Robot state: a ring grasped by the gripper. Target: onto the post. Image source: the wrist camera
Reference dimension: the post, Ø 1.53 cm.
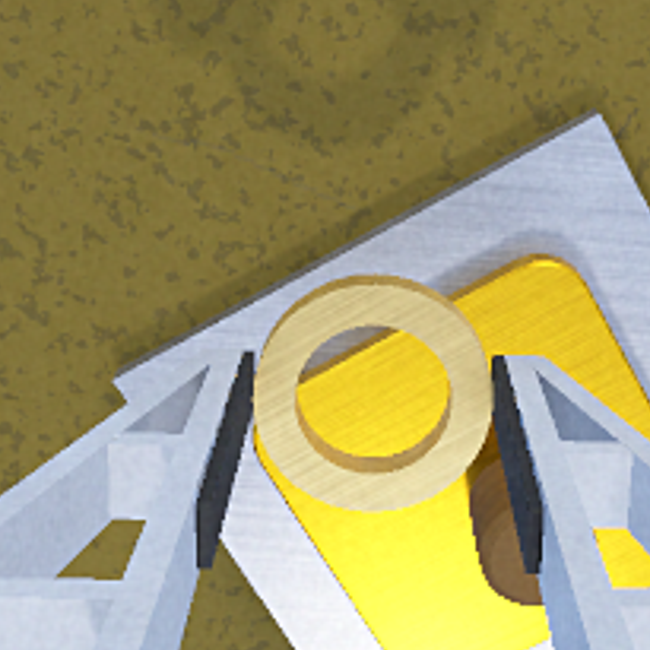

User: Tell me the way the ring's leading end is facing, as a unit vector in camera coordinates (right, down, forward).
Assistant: [-0.05, -0.26, 0.96]
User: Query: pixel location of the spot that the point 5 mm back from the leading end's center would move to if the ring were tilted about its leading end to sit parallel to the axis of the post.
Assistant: (374, 403)
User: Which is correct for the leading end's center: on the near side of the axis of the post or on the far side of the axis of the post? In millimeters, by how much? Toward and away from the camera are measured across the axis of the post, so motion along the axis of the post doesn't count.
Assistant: 31.9 mm to the near side
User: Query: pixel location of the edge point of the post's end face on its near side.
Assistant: (532, 515)
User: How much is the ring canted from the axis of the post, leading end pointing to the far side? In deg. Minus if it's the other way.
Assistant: 4
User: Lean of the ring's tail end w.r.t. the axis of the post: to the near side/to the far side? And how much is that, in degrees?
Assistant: 4° to the near side
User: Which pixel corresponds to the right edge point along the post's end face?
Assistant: (588, 549)
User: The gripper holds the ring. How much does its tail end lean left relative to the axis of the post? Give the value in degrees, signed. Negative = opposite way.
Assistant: 0
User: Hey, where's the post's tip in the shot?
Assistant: (539, 559)
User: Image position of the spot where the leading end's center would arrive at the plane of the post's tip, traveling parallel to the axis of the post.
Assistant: (370, 350)
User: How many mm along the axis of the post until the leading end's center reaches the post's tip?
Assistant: 11.1 mm
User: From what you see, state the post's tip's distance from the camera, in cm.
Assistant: 17.9 cm
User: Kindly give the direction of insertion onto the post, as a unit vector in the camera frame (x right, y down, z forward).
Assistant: [-0.06, -0.32, 0.95]
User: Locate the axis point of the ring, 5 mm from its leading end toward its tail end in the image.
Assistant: (373, 400)
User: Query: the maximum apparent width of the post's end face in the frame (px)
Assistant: 99
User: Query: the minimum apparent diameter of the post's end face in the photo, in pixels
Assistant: 87
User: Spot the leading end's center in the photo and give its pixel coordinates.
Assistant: (373, 385)
